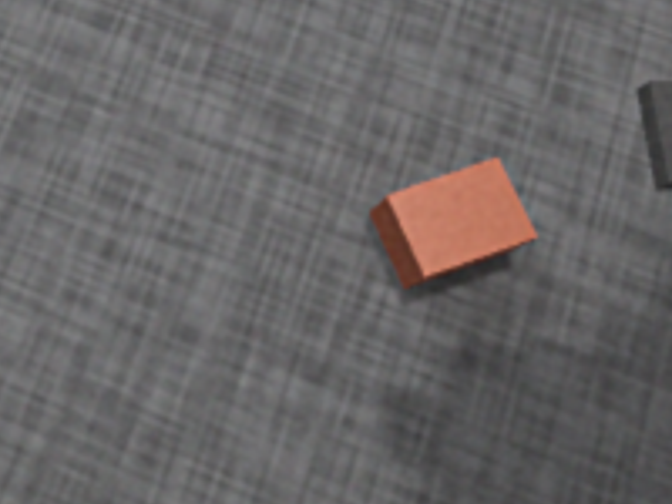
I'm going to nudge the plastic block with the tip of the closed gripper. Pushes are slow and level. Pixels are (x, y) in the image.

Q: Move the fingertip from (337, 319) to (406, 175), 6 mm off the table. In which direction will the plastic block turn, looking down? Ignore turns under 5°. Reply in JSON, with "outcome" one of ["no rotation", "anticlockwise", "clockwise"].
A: {"outcome": "clockwise"}

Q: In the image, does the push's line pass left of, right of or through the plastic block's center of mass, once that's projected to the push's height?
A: Left of it

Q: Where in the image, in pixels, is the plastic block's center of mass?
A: (450, 224)

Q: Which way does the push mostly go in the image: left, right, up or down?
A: up
